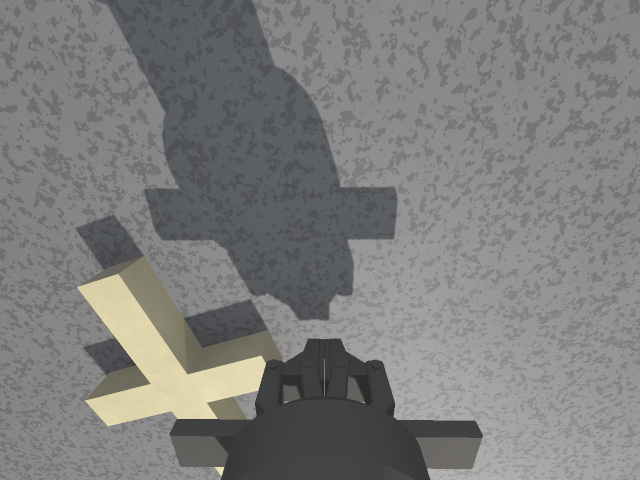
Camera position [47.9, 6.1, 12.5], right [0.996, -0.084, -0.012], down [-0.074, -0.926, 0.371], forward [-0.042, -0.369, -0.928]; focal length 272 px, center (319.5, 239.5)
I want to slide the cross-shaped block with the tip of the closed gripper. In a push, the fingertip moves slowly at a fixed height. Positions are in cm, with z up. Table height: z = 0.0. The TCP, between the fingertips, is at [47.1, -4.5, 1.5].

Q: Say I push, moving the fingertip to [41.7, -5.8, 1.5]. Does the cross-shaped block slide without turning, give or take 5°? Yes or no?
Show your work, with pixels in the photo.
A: The push goes from [324, 350] to [227, 374].
In the photo, it goes mostly left.
The center of mass is at [187, 378]. Projected to the push's height, it's at [183, 386].
The push's line passes through the center of mass.
Pushing left, through the center of mass, slides it with almost no turn.
Answer: Yes

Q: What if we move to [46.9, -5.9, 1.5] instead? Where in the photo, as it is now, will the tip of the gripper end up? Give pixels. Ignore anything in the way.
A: [321, 371]

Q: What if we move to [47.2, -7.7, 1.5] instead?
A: [330, 395]
